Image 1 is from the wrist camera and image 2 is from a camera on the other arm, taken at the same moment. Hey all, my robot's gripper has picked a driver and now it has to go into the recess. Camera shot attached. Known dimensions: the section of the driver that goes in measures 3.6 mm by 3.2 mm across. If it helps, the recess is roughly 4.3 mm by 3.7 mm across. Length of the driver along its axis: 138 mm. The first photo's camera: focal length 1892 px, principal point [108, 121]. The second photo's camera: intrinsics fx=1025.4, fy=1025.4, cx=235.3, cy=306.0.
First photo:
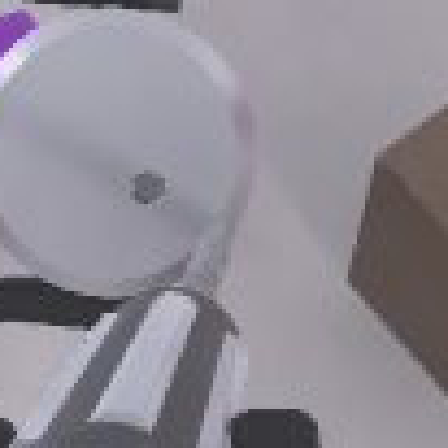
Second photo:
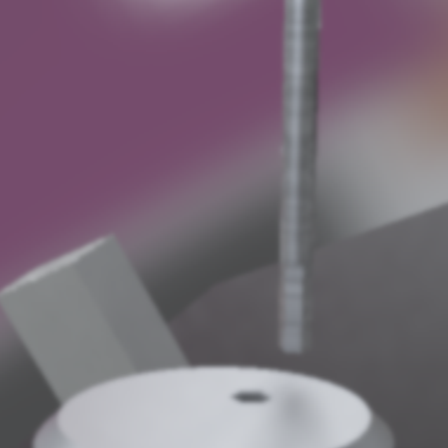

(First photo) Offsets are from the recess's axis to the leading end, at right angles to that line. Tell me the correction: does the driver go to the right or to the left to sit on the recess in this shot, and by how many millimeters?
To the left, 8.7 millimeters
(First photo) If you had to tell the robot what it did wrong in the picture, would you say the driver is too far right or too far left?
I'd say it's too far right.
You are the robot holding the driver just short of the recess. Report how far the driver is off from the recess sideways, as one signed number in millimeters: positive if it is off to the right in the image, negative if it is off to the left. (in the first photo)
+8.7 mm
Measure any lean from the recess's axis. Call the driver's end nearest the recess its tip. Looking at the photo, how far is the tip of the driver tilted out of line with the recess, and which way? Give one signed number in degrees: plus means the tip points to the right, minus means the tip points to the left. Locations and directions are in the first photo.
2.4°
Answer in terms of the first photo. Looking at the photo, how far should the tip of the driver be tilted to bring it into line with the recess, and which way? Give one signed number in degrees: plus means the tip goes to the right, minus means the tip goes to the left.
-2.4°
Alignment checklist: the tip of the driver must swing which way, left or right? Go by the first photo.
left
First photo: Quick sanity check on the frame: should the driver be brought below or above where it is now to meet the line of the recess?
Above
